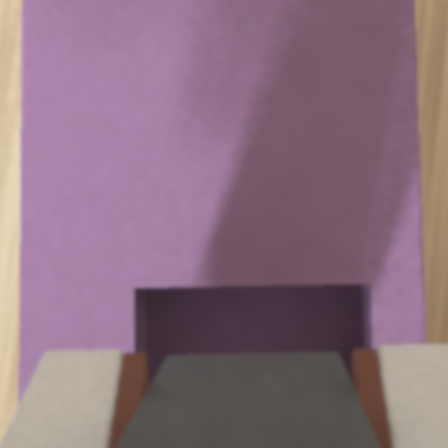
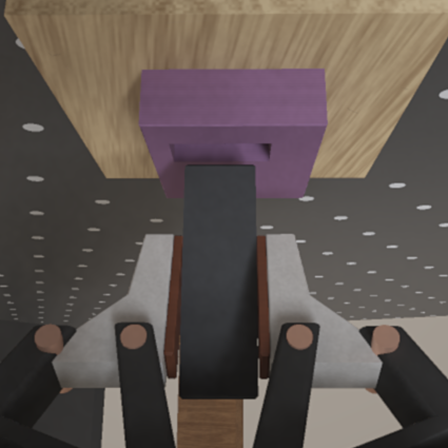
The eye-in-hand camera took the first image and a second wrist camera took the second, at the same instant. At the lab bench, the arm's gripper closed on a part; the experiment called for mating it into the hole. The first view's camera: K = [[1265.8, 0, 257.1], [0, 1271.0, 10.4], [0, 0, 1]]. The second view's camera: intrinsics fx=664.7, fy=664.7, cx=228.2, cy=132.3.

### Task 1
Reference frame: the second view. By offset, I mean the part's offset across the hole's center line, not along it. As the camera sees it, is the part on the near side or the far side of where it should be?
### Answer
the near side
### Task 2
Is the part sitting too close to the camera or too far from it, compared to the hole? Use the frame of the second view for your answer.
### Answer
Too close
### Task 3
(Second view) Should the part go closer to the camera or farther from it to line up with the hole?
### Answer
Farther
